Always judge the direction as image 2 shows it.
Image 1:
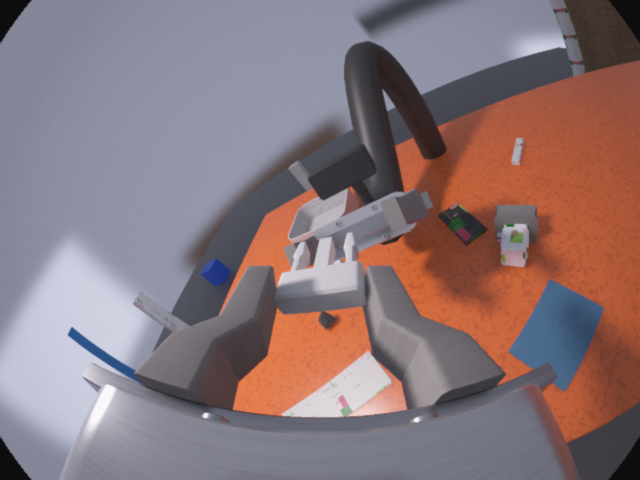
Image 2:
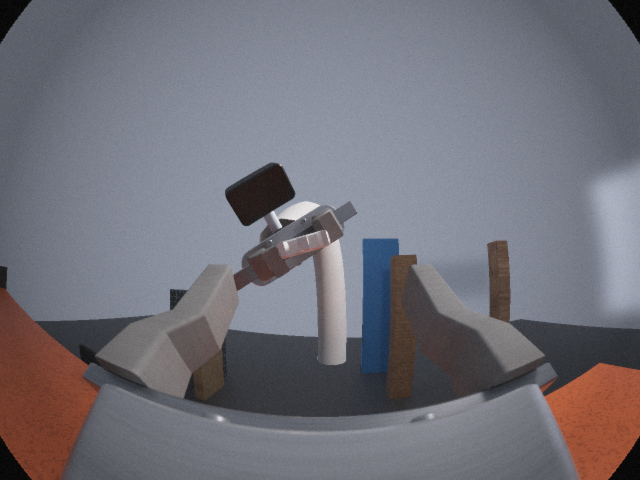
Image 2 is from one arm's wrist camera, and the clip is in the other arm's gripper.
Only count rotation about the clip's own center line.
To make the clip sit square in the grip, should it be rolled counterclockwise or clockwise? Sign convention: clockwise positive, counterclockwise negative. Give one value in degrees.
-17

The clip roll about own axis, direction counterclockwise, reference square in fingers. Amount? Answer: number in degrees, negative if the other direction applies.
-17
